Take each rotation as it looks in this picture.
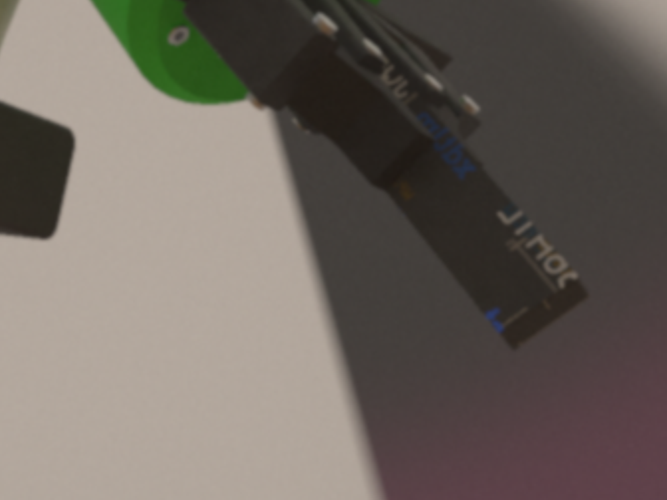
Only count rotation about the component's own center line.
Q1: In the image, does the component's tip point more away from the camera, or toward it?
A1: Toward

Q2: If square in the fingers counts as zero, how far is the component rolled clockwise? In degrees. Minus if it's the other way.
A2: +16
